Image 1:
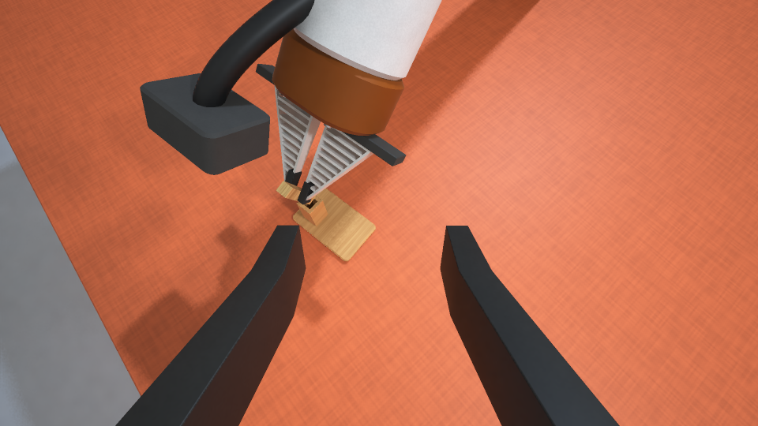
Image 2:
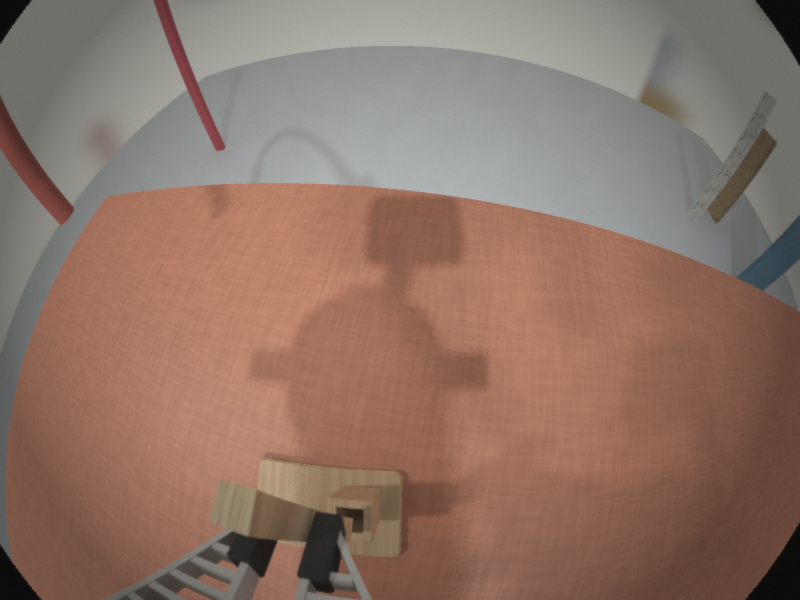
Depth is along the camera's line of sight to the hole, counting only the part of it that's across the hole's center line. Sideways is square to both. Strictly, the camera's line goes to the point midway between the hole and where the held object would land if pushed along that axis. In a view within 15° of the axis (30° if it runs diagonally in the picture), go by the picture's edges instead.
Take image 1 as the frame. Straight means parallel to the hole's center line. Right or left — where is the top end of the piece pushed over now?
It is pushed over to the left.
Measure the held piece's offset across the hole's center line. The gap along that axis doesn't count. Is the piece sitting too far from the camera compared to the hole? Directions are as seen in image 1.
No
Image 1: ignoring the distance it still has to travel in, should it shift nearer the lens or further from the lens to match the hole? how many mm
further from the lens, 1.1 mm
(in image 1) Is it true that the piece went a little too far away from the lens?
No
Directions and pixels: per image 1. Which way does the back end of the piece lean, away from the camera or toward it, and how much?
Toward the camera, 15 degrees.
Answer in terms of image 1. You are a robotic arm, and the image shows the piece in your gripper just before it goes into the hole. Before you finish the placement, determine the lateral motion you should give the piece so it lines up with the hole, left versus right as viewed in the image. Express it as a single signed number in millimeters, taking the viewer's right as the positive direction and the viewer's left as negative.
-0.9 mm
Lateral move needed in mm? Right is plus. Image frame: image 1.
-0.9 mm
